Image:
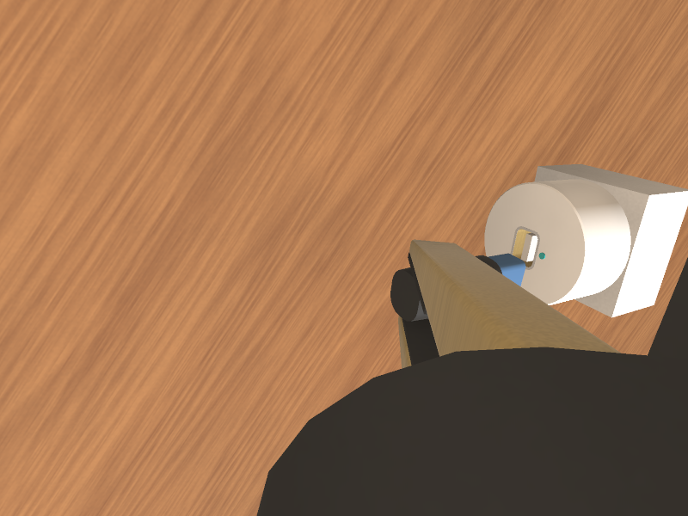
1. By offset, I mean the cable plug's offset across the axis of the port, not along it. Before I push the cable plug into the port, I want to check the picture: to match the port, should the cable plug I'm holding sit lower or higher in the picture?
higher
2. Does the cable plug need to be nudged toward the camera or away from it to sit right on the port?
Away from it
